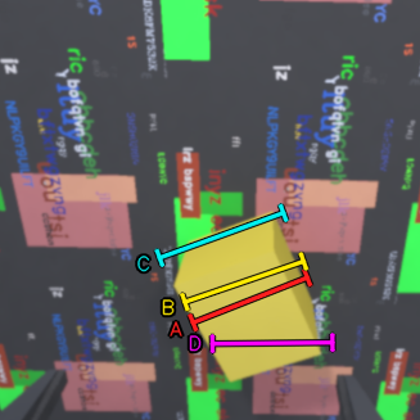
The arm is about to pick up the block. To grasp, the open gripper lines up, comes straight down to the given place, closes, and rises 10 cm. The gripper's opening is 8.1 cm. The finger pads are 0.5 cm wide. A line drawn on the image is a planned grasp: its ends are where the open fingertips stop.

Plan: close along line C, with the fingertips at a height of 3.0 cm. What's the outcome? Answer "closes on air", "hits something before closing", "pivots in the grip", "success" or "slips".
closes on air
